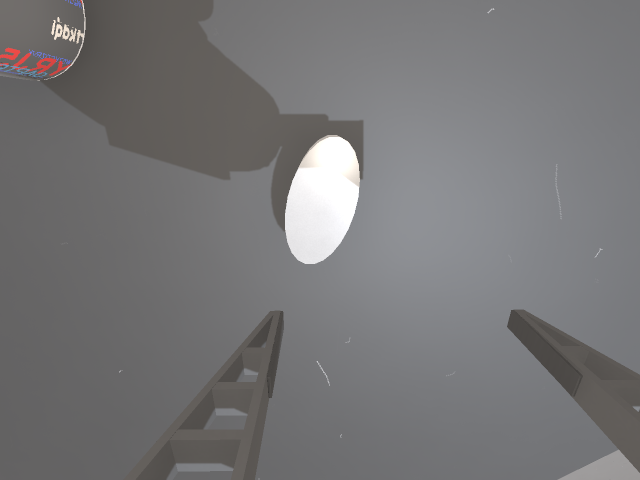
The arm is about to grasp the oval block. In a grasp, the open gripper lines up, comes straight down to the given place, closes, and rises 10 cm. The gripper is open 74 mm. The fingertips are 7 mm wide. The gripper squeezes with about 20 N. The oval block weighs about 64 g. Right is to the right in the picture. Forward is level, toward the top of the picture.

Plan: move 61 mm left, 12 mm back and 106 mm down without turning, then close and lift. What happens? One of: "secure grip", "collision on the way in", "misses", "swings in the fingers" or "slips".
collision on the way in

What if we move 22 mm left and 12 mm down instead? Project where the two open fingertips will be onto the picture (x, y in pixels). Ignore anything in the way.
(227, 298) and (429, 297)

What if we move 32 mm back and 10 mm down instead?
(290, 370) and (475, 369)

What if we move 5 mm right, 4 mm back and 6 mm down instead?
(299, 319) and (509, 318)

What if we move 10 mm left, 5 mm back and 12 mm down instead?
(260, 310) and (459, 309)
